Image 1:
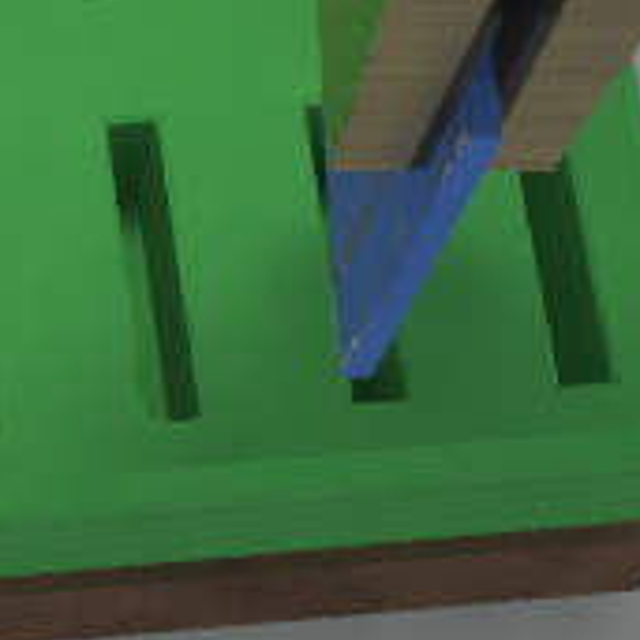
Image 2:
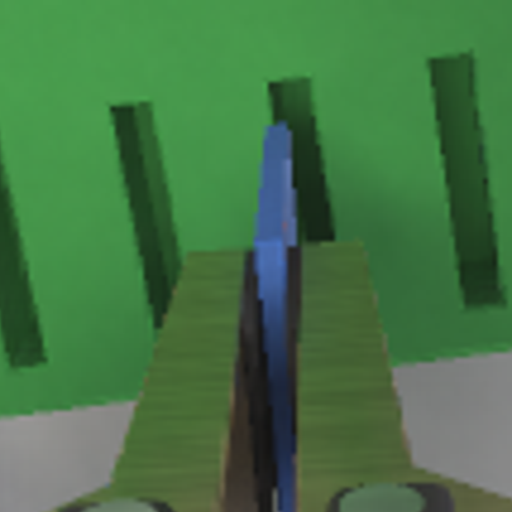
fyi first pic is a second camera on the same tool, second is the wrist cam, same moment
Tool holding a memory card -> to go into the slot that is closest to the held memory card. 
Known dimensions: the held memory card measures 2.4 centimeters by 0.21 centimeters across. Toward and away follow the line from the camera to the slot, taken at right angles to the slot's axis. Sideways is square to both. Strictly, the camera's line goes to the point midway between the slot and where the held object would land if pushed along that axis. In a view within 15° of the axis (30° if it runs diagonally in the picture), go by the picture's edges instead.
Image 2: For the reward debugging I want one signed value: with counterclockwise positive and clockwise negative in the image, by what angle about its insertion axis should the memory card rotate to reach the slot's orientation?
5°

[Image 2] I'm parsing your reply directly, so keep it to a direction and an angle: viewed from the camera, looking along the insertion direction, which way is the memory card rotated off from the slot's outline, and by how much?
clockwise 5°

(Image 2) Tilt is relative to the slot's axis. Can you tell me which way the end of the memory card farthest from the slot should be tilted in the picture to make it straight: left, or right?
Left

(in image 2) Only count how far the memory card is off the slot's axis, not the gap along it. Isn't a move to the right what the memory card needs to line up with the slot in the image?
Yes

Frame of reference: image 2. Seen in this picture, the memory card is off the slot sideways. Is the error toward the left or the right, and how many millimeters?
Toward the left, 2 mm

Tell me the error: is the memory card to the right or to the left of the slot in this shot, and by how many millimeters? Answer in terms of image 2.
To the left, 2 millimeters

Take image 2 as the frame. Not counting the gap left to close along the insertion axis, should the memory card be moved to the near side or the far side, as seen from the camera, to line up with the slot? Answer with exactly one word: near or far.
near
